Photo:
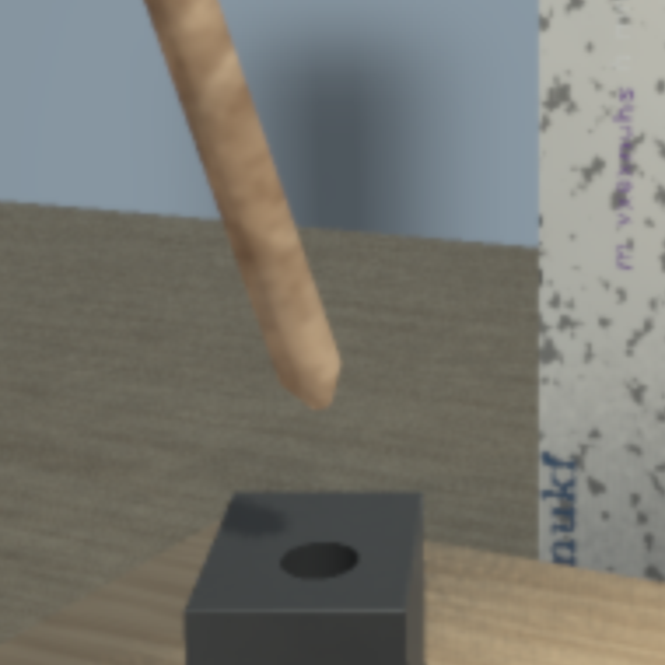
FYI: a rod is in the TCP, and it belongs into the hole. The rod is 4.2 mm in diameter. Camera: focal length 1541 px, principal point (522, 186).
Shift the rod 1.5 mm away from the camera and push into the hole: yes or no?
No. Swing the rod's tail end 16 degrees right and 3 degrees away from the camera, pivoting on its tip. Then make that move, and push it straight in.
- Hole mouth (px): (319, 560)
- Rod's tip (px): (321, 404)
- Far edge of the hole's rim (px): (319, 542)
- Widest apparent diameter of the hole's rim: 79 px
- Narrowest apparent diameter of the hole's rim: 37 px
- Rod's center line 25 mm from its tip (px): (198, 51)
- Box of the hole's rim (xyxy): [280, 542, 359, 579]
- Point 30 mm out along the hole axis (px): (304, 136)
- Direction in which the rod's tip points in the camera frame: [0.26, 0.91, 0.33]
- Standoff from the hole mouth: 12.1 mm
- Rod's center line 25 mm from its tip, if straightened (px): (309, 30)
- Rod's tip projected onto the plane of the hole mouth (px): (327, 570)
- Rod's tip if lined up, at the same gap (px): (313, 396)
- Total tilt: 16 degrees
